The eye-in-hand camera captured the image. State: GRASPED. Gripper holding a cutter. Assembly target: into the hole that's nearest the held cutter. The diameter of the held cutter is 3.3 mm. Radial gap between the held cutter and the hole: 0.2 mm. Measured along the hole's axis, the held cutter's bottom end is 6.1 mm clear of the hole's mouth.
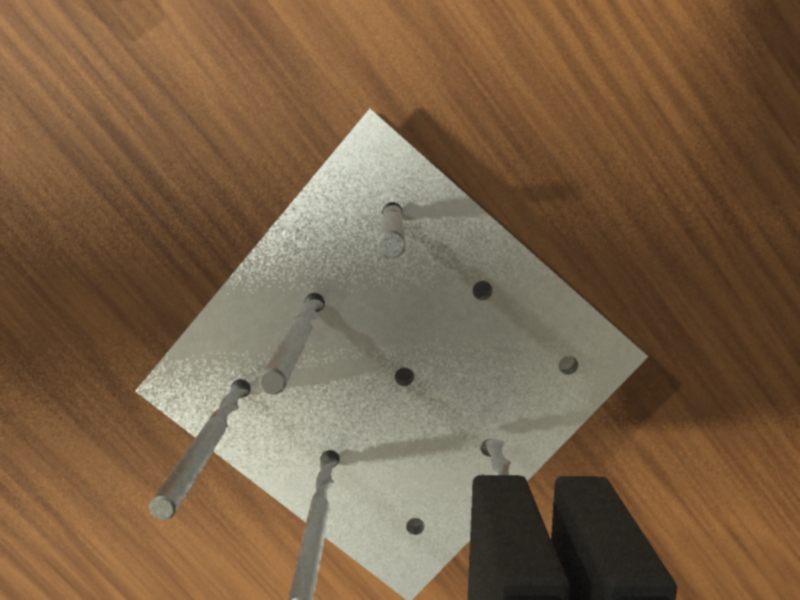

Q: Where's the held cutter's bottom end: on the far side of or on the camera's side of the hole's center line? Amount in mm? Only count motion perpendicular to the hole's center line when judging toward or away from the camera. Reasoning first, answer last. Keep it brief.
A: Leading end at (495, 443), hole at (490, 447)
Gap along the axis ≈ 6.1 mm
Pushed straight in, it lands at (490, 429)
Its miss has a component of 17.0 px towards the camera
Scale that way ≈ 4.97 px/mm
Offset = 17.0 / 4.97 = 3.4 mm
Answer: Camera's side, 3.4 mm
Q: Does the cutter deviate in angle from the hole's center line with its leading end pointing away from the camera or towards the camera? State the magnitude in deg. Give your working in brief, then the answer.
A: Leading end at (495, 443)
10 mm back along its center line: (502, 467)
If it were straight, that would be at (503, 467)
The difference has a component of 0.8 px towards the camera
At about 5.61 px/mm, that's 0.8 / 5.61 = 0.1 mm
Its tail end leans asin(0.1 / 10) = 1° that way, so its leading end points away from the camera
Answer: Away, 1 degree
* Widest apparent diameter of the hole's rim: 19 px
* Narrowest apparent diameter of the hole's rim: 18 px
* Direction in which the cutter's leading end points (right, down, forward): [0.01, -0.20, 0.98]
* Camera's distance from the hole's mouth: 13.6 cm
